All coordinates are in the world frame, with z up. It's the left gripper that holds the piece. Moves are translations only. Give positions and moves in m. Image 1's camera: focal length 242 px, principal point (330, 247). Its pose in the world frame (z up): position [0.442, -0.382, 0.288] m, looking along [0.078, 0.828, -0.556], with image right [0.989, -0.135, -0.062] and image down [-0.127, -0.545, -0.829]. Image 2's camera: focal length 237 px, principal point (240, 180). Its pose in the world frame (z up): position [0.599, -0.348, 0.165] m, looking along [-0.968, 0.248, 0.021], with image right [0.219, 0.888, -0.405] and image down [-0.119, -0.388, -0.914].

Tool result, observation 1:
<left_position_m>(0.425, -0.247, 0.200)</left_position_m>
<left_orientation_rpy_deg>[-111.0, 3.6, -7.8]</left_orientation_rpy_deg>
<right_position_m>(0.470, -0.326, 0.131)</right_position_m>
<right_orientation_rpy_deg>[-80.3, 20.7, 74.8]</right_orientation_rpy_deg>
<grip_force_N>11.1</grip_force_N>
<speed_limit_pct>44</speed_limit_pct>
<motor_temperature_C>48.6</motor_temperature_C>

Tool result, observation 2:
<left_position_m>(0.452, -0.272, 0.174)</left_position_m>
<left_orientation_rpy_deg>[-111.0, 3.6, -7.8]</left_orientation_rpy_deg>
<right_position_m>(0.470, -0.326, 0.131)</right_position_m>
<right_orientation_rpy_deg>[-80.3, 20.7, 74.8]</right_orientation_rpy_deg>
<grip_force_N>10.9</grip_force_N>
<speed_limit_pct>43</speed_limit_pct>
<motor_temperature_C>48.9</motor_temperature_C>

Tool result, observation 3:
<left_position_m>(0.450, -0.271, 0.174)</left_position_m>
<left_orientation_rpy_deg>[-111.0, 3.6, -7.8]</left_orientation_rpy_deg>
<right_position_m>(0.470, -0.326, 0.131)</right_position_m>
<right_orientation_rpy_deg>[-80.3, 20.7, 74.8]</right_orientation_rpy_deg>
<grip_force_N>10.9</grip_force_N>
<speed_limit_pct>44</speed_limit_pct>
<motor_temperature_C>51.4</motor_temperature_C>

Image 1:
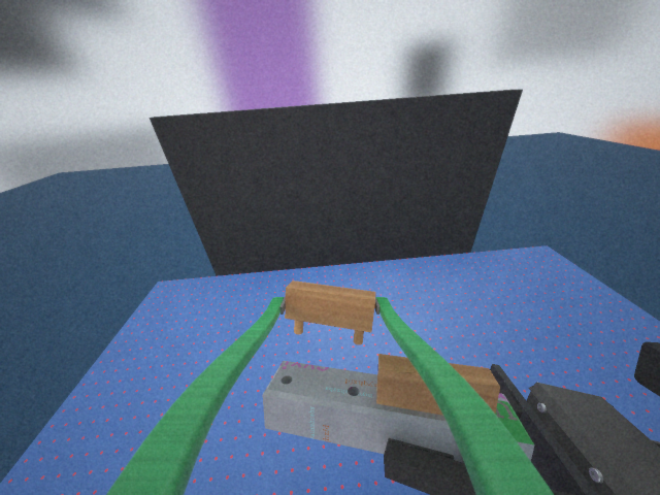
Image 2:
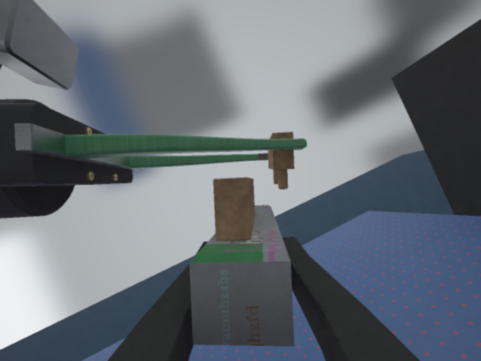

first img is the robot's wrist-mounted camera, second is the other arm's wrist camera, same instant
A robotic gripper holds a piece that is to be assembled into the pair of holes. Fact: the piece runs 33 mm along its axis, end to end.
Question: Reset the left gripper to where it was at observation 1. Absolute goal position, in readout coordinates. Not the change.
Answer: (0.425, -0.247, 0.200)
